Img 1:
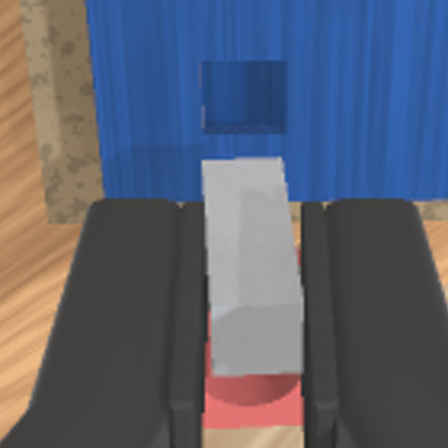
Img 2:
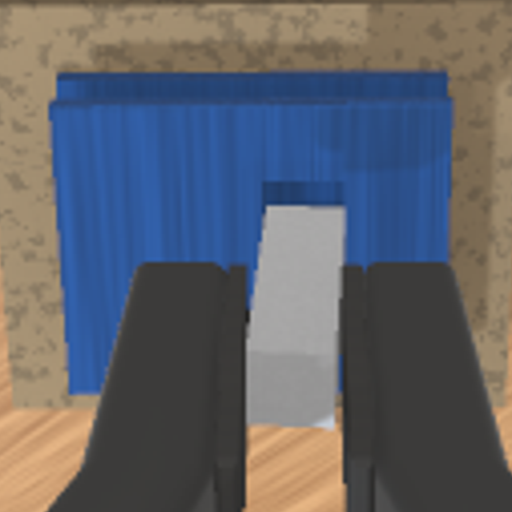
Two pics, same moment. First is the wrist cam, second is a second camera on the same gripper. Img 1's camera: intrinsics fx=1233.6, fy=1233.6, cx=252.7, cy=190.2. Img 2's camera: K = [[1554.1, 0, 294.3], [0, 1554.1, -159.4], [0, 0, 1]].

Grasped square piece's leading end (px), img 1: (242,191)
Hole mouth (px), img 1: (243,98)
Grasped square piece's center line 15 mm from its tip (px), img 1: (250,276)
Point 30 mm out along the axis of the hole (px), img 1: (241,256)
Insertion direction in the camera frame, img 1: [0.00, -0.57, 0.82]
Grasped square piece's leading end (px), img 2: (305,240)
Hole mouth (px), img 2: (303,217)
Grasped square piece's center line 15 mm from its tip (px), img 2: (297,325)
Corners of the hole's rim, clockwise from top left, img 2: (261,182), (345,181), (345,252), (263,253)
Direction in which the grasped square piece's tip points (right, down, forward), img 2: [0.07, -0.35, 0.94]
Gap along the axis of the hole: 12 mm
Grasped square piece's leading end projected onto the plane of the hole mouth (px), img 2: (305,181)
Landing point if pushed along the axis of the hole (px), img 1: (242,134)
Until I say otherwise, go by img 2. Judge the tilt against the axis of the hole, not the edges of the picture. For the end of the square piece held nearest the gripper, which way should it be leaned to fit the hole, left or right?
right
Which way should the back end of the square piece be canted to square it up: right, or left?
It should be canted right.
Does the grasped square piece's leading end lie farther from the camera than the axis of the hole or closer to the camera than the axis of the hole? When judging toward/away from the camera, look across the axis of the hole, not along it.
Closer
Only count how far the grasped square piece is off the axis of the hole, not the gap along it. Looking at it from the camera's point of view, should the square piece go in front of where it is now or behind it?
behind
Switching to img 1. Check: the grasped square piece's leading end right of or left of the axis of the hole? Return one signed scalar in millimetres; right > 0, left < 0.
0
